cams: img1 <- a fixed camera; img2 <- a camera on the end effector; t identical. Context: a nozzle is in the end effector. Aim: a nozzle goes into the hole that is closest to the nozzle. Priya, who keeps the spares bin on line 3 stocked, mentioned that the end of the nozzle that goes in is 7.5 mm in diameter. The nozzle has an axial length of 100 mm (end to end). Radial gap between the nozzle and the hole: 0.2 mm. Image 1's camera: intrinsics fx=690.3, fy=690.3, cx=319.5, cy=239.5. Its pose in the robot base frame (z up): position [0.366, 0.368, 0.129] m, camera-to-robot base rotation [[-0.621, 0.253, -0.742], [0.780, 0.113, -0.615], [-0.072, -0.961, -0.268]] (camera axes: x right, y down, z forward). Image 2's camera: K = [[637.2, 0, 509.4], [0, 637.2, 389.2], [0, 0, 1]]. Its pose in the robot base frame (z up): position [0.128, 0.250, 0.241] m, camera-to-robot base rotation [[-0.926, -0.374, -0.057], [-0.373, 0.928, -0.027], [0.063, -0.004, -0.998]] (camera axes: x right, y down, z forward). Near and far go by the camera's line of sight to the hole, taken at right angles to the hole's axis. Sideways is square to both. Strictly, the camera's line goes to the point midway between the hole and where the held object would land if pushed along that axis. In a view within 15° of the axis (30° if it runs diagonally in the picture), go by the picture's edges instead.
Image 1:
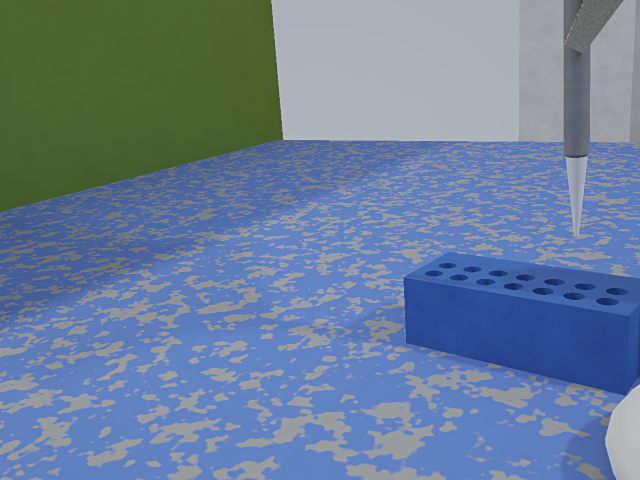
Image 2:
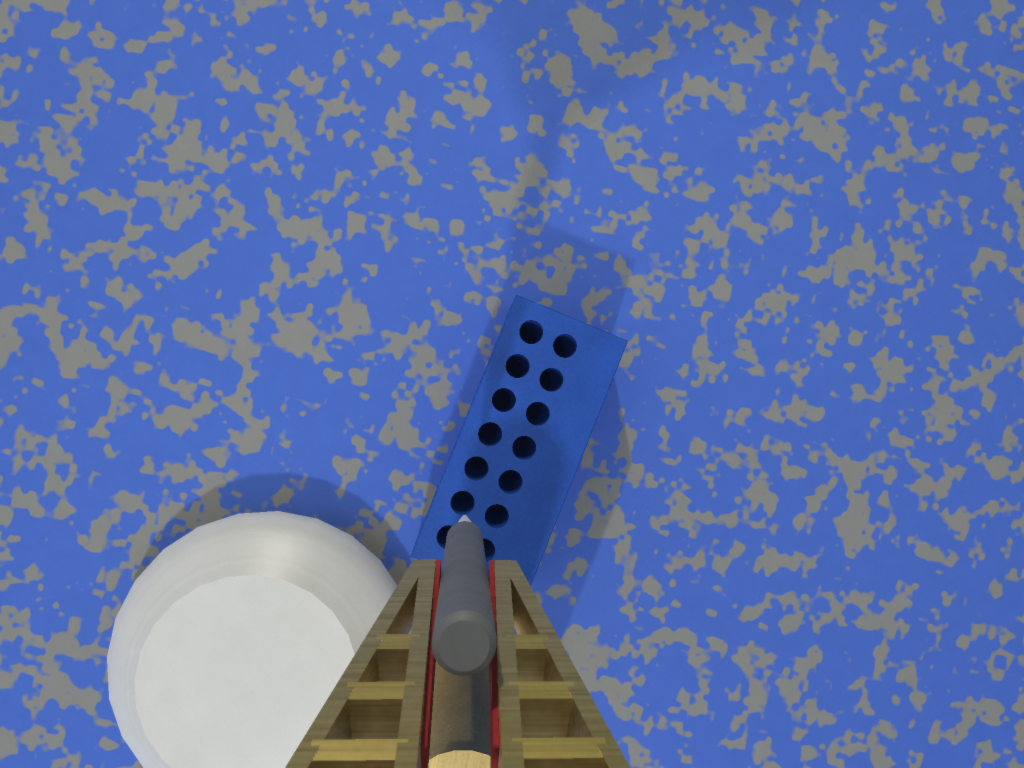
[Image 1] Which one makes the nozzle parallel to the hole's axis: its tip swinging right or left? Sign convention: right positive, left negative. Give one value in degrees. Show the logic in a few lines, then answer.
Tip at (576, 236)
50 mm back along its center line: (576, 100)
If it were straight, that would be at (580, 100)
The difference has a component of 3.6 px left
At about 3.02 px/mm, that's 3.6 / 3.02 = 1.2 mm
Its rear end leans asin(1.2 / 50) = 1° that way, so its tip points right
So: -1

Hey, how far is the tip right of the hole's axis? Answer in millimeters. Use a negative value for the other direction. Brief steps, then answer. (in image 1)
Tip at (576, 236), hole at (574, 296)
Gap along the axis ≈ 23.4 mm
Pushed straight in, it lands at (574, 295)
Its miss has a component of 0.4 px right
Scale that way ≈ 2.8 px/mm
Offset = 0.4 / 2.8 = 0.1 mm
So: 0.1

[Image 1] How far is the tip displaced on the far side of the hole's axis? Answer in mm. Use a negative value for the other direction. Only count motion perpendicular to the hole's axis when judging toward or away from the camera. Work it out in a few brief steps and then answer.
Tip at (576, 236), hole at (574, 296)
Gap along the axis ≈ 23.4 mm
Pushed straight in, it lands at (574, 295)
Its miss has a component of 0.8 px away from the camera
Scale that way ≈ 0.92 px/mm
Offset = 0.8 / 0.92 = 0.9 mm
So: 0.9

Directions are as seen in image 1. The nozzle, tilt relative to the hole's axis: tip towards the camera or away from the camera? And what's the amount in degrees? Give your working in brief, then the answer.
If it were straight, the nozzle would be seen about 74° from end-on
It's seen about 75° from end-on
Its rear end leans 75 - 74 = 1° away from the camera, so its tip points towards the camera
So: 1° towards
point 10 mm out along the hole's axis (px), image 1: (575, 271)
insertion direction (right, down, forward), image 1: [0.07, 0.96, 0.27]
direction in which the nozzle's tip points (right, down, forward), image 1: [0.09, 0.96, 0.25]
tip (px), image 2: (464, 517)
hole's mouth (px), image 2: (462, 502)
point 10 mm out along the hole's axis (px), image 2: (462, 508)
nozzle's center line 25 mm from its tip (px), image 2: (464, 534)
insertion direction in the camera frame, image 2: [-0.06, 0.00, 1.00]
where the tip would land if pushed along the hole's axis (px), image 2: (465, 503)
